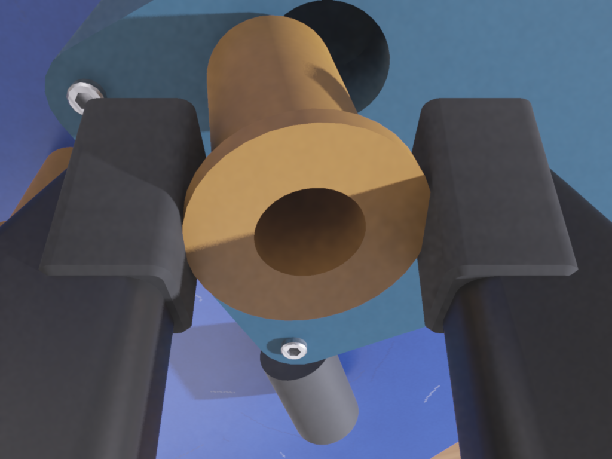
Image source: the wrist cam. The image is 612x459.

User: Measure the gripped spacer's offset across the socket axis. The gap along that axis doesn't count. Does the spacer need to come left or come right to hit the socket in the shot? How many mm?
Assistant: Right, 6.2 mm

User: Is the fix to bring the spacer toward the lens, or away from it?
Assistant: Toward the lens, 1.3 mm.

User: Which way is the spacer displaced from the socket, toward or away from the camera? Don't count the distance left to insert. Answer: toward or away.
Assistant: away

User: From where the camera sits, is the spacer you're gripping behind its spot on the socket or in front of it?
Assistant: Behind

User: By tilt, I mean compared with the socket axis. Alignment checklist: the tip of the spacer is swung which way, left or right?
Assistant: left

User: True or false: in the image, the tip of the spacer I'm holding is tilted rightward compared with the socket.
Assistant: False

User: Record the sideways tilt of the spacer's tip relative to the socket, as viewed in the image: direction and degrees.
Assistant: Left, 9°
